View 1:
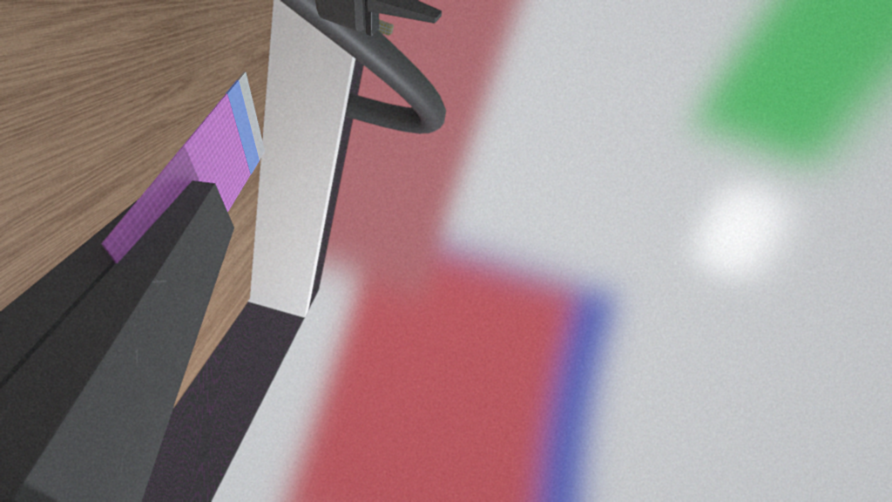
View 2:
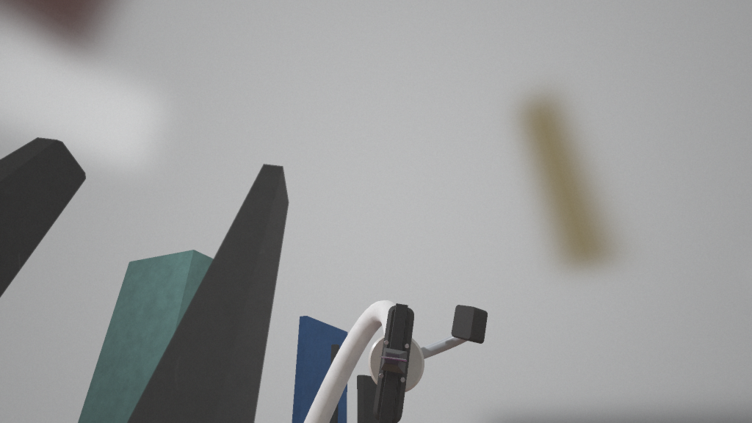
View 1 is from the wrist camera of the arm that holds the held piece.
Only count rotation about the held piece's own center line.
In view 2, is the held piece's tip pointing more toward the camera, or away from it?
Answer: Toward
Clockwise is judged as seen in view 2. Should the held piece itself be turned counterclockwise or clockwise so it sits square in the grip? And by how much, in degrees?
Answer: Clockwise, 3 degrees
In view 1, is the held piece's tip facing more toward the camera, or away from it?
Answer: Away
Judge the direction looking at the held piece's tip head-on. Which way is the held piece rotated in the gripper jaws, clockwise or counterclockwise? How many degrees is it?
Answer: Counterclockwise, 3 degrees
